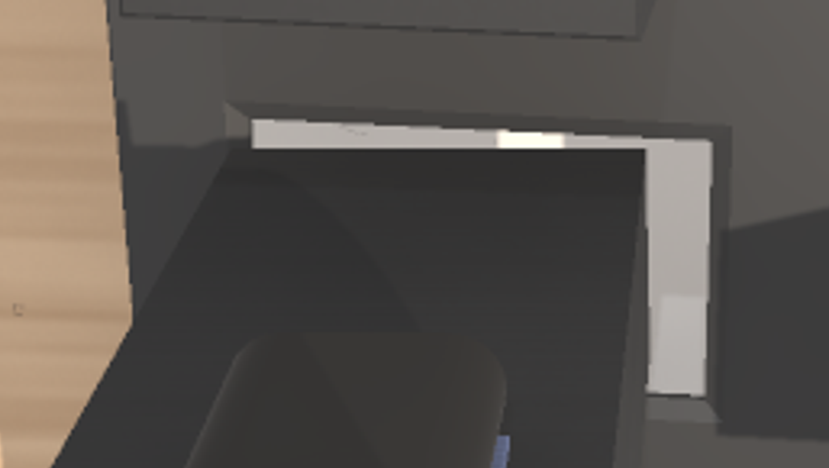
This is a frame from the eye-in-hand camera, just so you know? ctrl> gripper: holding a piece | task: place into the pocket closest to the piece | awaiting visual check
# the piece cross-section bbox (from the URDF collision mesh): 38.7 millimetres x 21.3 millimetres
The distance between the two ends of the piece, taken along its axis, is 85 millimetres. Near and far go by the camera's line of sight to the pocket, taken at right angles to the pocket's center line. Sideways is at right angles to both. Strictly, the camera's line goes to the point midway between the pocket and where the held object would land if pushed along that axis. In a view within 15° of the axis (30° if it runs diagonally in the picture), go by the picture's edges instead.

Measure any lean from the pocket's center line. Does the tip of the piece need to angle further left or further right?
Further right
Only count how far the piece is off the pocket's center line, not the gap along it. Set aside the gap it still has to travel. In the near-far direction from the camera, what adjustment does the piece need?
Move it farther from the camera.
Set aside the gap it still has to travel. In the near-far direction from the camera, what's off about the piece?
It's too near the camera.
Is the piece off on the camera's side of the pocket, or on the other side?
the camera's side
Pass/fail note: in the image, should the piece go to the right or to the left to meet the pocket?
To the right
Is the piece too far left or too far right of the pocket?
left
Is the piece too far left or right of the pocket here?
left
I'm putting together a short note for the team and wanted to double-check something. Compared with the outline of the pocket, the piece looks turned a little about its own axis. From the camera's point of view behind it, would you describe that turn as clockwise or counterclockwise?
Counterclockwise
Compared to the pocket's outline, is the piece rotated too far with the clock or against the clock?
against
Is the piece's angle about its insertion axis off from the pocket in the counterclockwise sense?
Yes.
